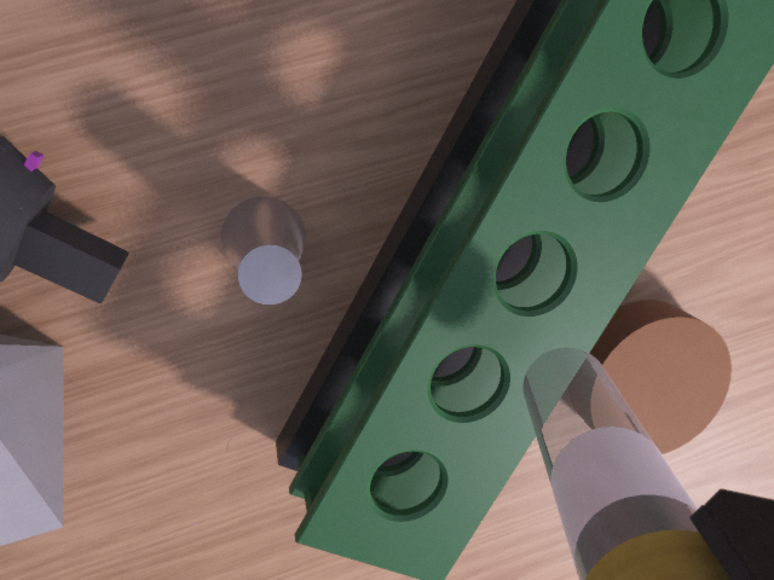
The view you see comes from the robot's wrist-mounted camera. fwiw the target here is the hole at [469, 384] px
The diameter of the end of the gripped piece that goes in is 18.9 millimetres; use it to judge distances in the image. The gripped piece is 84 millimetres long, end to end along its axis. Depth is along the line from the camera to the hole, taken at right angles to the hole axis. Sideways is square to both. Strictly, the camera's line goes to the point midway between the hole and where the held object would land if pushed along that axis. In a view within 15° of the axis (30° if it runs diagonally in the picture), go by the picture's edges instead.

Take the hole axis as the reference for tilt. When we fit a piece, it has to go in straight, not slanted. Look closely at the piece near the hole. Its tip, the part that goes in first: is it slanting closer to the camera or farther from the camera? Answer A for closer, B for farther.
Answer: B
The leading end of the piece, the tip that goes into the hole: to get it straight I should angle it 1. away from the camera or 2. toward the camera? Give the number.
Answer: 2
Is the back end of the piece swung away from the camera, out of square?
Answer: No
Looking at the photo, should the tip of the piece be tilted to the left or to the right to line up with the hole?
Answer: To the left.
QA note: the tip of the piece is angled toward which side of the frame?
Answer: Right
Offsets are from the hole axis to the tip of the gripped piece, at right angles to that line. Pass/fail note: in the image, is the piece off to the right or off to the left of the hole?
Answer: Off to the right
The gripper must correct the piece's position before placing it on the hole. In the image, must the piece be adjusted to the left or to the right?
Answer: To the left
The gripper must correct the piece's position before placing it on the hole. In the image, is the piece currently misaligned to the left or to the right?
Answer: To the right
